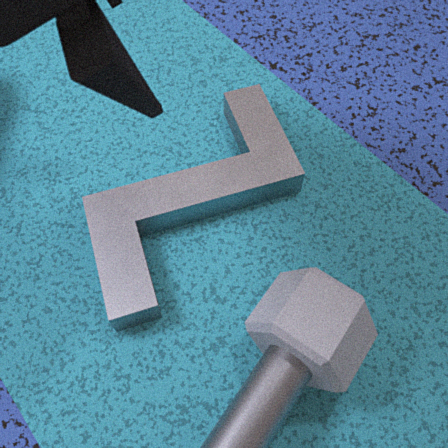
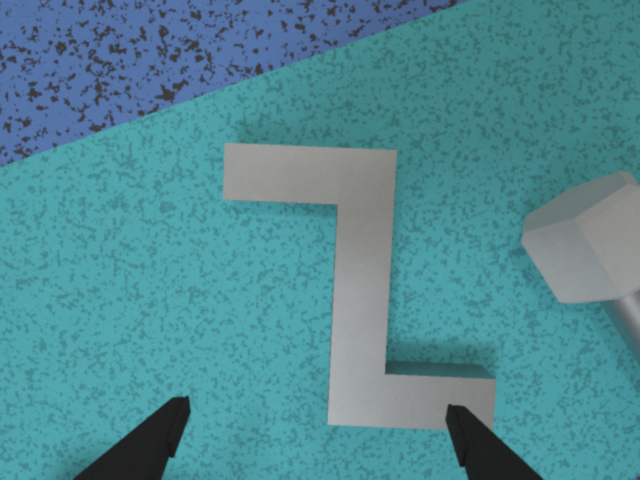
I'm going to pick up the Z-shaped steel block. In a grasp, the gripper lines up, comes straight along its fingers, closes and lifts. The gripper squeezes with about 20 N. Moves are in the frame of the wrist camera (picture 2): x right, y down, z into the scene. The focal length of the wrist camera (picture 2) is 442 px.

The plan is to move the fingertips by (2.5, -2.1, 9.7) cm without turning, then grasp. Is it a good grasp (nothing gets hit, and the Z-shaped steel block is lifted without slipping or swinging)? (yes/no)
yes
